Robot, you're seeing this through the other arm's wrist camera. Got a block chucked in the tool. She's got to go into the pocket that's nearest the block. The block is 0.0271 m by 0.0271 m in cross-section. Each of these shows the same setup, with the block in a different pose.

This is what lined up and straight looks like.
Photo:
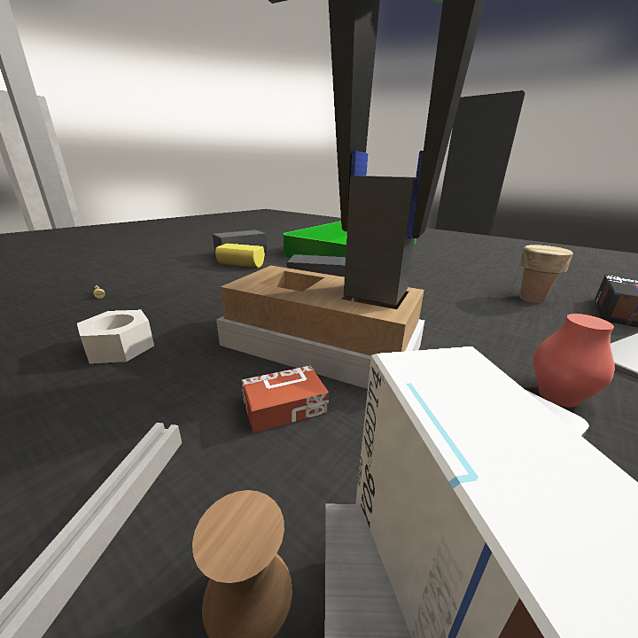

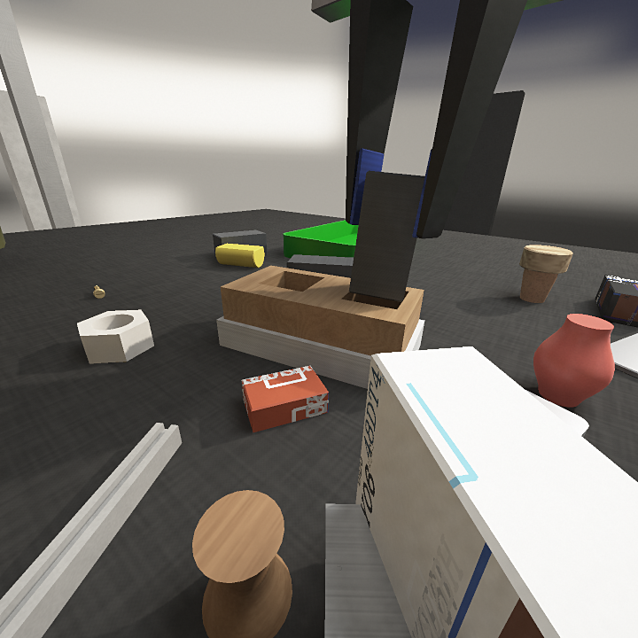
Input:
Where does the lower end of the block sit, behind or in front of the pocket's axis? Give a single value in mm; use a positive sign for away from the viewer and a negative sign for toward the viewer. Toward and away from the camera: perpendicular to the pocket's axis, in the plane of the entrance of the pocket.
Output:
2.1
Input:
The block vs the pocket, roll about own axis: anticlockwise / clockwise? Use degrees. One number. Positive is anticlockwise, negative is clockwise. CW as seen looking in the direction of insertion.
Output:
9
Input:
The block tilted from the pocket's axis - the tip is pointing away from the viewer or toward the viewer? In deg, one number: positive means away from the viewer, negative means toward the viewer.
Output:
-3
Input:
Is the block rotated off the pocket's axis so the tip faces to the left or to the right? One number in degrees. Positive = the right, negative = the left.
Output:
-4
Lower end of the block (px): (378, 290)
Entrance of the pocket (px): (376, 295)
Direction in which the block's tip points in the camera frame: [-0.10, 0.92, 0.38]

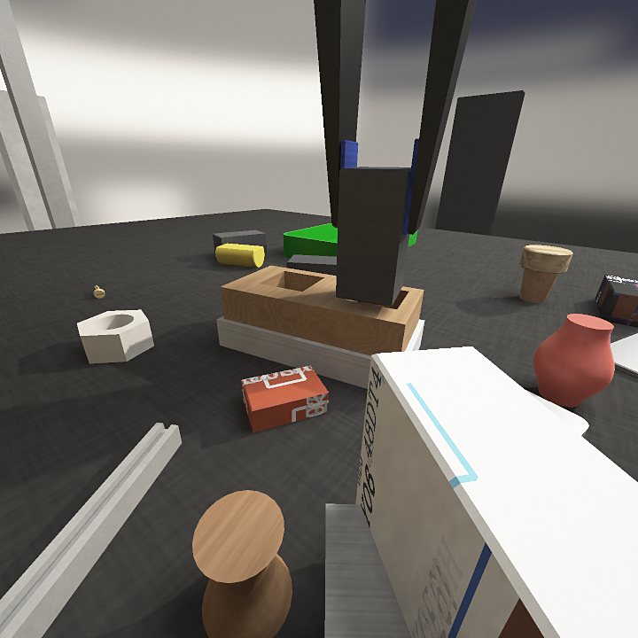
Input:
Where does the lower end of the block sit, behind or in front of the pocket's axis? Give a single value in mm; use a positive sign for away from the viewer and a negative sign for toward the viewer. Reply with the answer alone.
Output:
-9.2
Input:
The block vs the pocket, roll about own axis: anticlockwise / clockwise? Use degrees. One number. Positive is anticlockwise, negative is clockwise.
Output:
2
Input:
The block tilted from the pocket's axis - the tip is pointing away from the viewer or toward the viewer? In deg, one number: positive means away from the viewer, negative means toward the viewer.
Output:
2
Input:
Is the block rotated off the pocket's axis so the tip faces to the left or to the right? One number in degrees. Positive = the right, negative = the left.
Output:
1
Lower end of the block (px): (370, 292)
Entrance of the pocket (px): (376, 295)
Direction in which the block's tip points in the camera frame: [0.00, 0.89, 0.46]

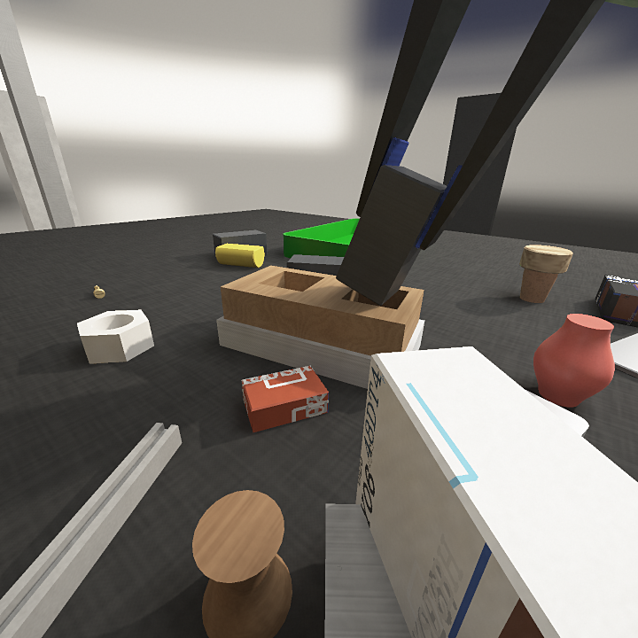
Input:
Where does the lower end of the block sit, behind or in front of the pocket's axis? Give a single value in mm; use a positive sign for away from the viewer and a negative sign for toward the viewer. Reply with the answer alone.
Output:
1.0
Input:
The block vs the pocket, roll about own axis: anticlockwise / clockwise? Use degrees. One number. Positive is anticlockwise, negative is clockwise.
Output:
-5
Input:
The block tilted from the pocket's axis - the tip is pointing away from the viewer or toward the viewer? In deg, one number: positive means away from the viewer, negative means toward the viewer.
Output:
7
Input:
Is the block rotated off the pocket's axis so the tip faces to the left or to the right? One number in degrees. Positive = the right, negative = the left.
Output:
-19
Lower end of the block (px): (367, 285)
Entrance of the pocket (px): (376, 295)
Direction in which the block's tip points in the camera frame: [-0.31, 0.77, 0.55]

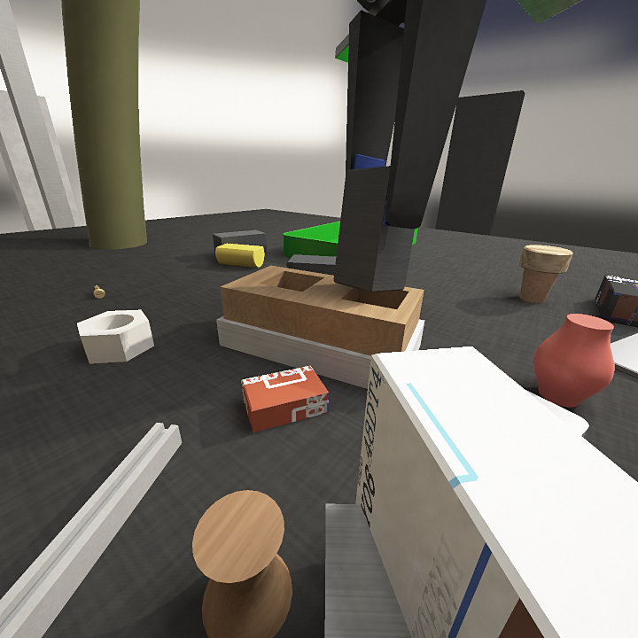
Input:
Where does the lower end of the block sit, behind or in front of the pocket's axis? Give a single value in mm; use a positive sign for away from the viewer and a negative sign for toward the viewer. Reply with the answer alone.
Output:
3.3
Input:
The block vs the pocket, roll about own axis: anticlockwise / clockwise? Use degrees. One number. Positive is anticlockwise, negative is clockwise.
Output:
-24
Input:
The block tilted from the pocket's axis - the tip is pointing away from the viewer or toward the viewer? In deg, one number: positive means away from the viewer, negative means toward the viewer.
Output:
-10
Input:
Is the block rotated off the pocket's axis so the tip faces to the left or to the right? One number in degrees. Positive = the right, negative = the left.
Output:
-3
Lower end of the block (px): (368, 286)
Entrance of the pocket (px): (376, 295)
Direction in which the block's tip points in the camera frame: [-0.10, 0.96, 0.26]
